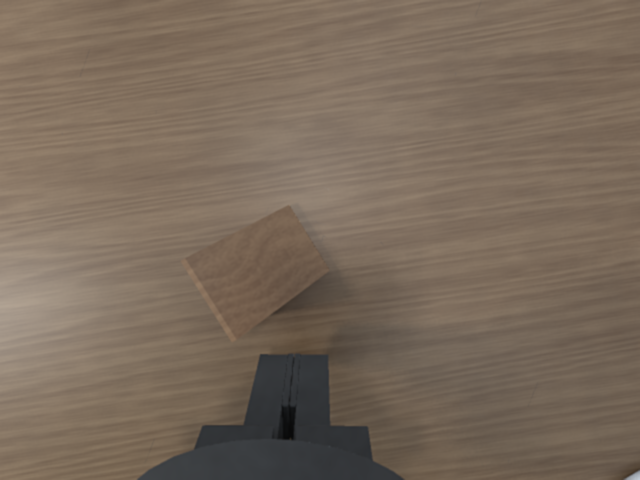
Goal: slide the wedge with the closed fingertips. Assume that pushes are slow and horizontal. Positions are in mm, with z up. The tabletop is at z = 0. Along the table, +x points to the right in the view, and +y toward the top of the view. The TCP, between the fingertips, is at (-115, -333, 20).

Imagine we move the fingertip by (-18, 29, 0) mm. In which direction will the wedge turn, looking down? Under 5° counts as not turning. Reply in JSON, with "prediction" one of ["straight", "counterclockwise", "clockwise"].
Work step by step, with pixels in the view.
The push goes from (294, 369) to (249, 298).
In the view, it goes mostly up.
The center of mass is at (254, 272). Projected to the push's height, it's at (250, 274).
The push's line passes left of the center of mass.
Pushing up, left of the center of mass, turns it clockwise.
Answer: {"prediction": "clockwise"}

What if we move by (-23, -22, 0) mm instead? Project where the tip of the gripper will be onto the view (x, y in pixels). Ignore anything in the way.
(237, 423)

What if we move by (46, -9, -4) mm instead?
(405, 387)

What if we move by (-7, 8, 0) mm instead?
(277, 351)
